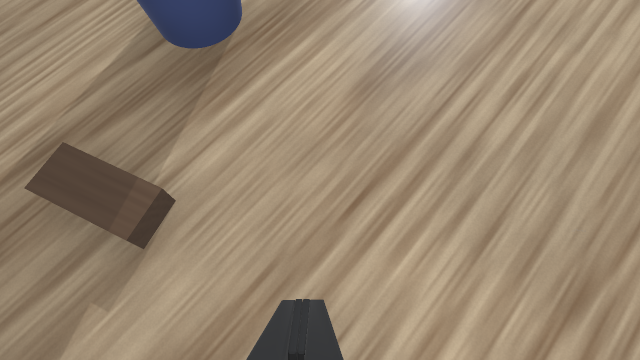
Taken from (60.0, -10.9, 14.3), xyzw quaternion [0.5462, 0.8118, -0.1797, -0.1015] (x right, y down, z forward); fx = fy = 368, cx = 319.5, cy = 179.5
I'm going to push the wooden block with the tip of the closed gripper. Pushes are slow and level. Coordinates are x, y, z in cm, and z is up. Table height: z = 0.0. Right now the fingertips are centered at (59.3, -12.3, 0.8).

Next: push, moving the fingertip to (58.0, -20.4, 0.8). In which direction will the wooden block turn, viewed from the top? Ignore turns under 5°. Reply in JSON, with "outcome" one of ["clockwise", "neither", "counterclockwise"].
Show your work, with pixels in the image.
The push goes from (303, 305) to (131, 194).
In the image, it goes mostly left.
The center of mass is at (102, 194).
The push's line passes above the center of mass.
Pushing left, above the center of mass, turns it counterclockwise.
Answer: {"outcome": "counterclockwise"}

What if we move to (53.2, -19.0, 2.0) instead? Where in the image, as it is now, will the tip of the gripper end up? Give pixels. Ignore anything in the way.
(211, 95)

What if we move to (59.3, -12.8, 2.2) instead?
(286, 296)
